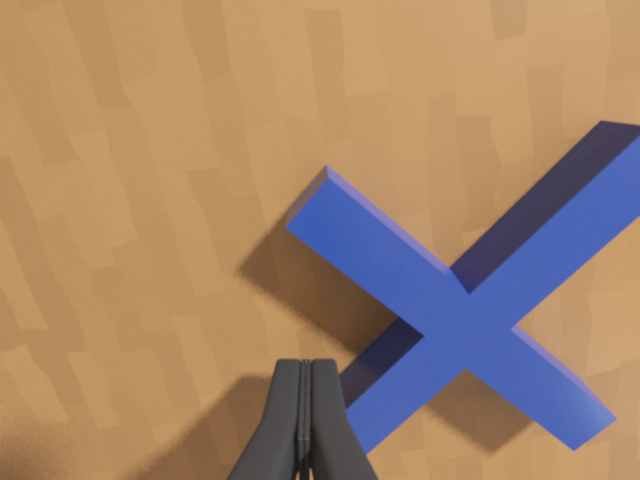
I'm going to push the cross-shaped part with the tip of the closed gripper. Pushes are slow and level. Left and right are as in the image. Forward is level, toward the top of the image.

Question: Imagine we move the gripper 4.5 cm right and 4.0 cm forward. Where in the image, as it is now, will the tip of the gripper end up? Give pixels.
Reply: (456, 273)

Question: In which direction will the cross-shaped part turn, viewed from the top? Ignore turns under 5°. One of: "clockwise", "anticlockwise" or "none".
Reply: clockwise
